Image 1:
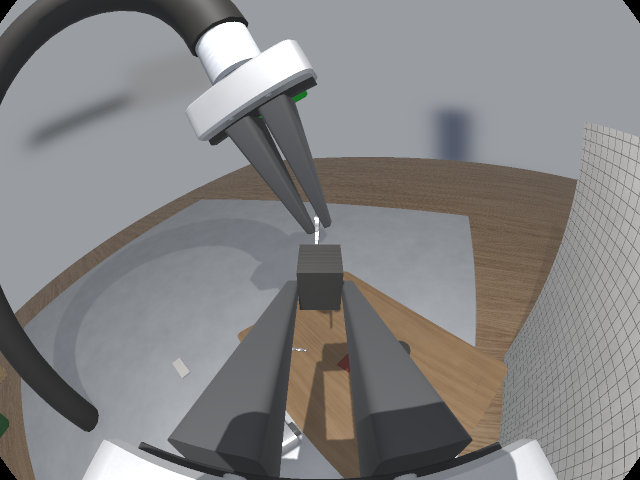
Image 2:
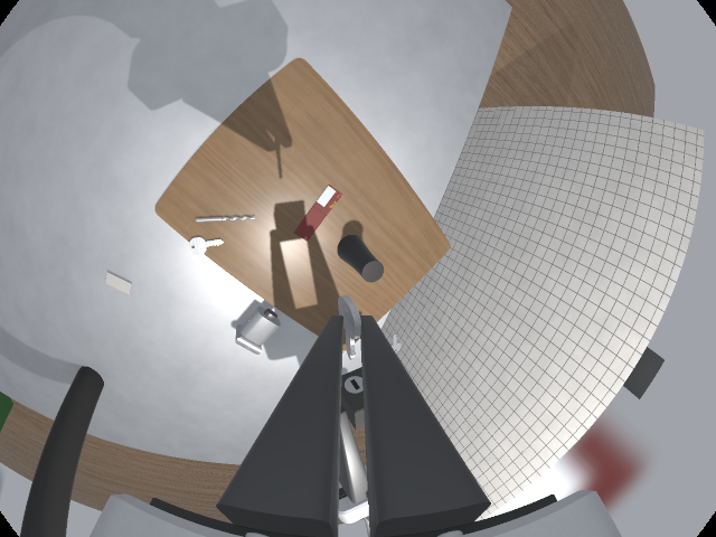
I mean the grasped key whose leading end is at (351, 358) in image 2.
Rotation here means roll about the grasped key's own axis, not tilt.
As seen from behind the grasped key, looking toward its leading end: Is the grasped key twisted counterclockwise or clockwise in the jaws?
counterclockwise
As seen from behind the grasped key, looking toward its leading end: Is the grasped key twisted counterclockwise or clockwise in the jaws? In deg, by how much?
24.6° counterclockwise
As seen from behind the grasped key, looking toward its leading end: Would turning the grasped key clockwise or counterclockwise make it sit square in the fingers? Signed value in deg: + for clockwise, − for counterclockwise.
24.6
